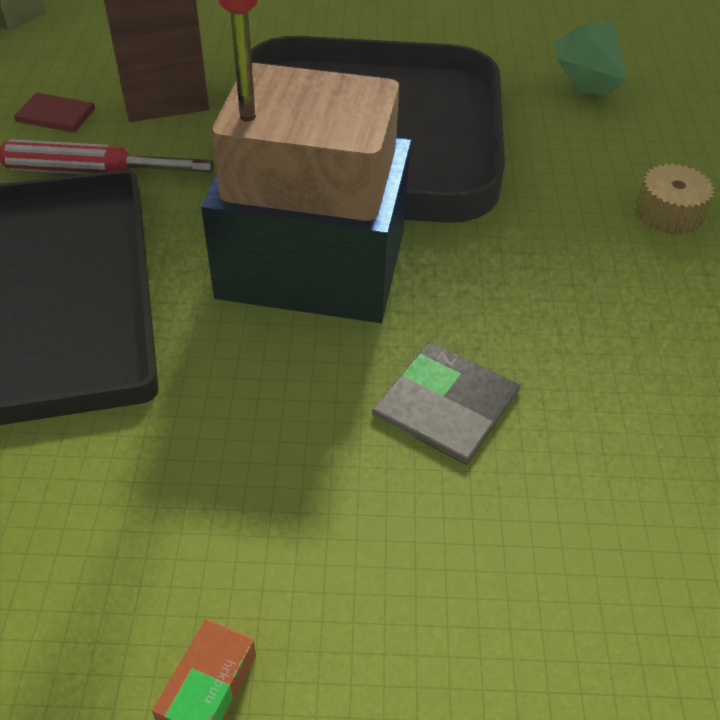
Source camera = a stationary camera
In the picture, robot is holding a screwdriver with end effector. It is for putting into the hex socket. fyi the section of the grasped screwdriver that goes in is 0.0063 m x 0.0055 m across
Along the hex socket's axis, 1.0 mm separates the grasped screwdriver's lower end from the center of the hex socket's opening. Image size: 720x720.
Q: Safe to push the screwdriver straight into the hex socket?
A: Yes. It's lined up and straight, so push it straight in.
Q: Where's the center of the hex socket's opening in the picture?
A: (247, 116)
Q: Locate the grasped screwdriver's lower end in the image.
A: (247, 114)
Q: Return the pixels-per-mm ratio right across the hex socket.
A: 2.6
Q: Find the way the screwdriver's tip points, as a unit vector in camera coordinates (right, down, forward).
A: [-0.02, 0.66, 0.75]
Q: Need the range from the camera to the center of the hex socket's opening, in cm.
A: 36.9 cm
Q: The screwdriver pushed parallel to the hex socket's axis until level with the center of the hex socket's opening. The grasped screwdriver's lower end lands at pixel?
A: (247, 116)
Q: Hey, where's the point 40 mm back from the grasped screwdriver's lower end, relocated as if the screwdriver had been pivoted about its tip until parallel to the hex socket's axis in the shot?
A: (239, 17)
